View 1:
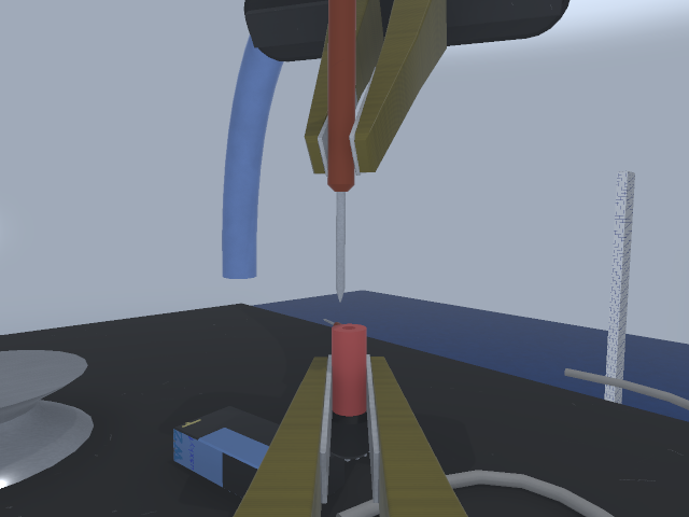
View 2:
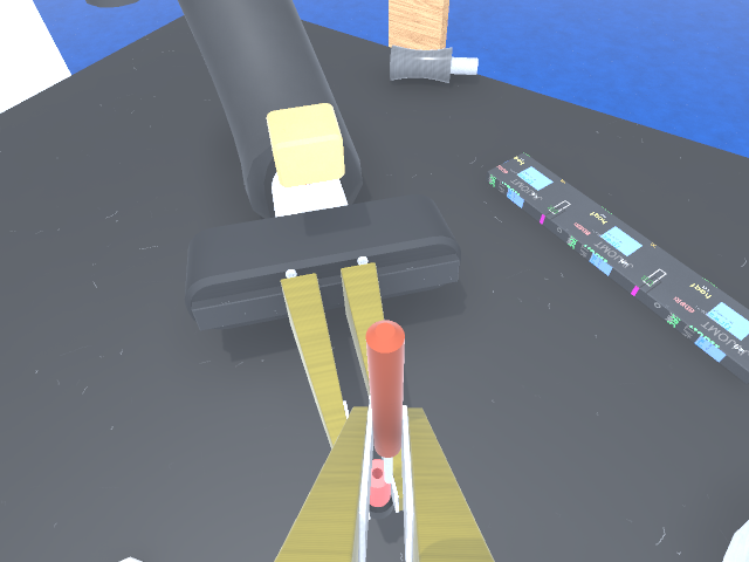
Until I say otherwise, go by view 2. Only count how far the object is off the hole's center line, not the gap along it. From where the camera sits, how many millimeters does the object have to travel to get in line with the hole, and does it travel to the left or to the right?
3 mm, to the left

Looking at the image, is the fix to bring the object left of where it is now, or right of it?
The fix is to bring it left.

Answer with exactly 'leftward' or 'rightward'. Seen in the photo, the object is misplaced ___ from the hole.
rightward

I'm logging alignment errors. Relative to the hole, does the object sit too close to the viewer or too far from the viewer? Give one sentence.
It sits too close to the viewer.

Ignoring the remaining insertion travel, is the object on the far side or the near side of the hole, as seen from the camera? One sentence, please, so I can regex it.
It is on the near side.

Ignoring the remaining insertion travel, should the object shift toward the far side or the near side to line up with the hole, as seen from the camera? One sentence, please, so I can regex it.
It should shift toward the far side.
